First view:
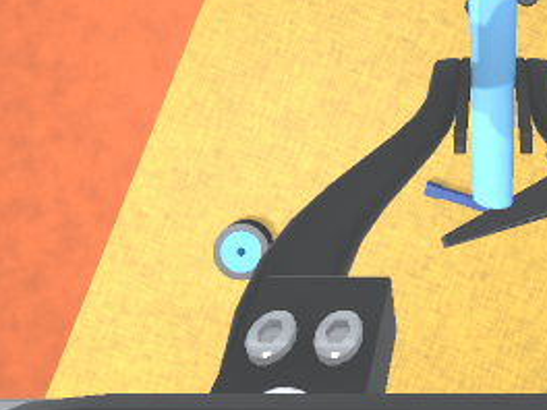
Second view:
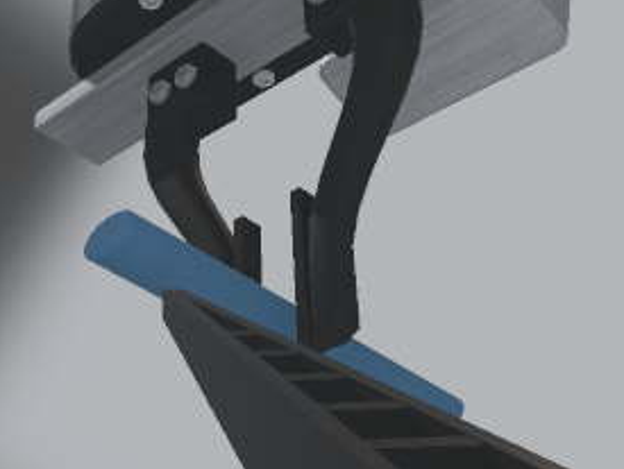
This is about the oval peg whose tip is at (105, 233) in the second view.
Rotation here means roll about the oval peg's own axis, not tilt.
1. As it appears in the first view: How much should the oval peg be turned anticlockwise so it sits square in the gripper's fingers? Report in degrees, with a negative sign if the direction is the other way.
12.8
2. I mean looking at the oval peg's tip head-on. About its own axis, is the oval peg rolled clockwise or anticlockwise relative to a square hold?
anticlockwise
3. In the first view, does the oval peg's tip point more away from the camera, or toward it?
away
